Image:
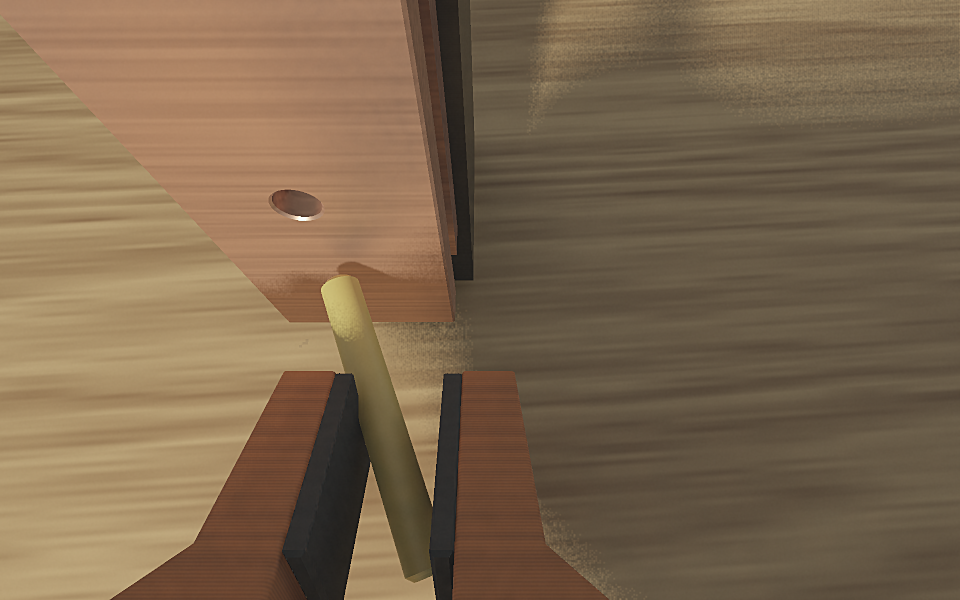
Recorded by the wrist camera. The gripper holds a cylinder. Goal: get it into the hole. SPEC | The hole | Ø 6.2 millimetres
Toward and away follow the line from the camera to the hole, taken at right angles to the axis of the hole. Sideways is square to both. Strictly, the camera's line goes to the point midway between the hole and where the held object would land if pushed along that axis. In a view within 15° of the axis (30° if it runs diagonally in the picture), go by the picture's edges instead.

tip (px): (338, 281)
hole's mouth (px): (296, 205)
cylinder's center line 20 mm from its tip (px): (375, 402)
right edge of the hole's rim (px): (321, 210)
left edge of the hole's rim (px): (271, 201)
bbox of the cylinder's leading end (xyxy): [325, 274, 351, 288]
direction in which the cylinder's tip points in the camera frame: [-0.37, -0.85, 0.37]
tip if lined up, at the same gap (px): (293, 226)
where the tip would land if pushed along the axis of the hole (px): (341, 263)

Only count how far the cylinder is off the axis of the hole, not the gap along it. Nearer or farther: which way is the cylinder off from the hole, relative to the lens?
Farther
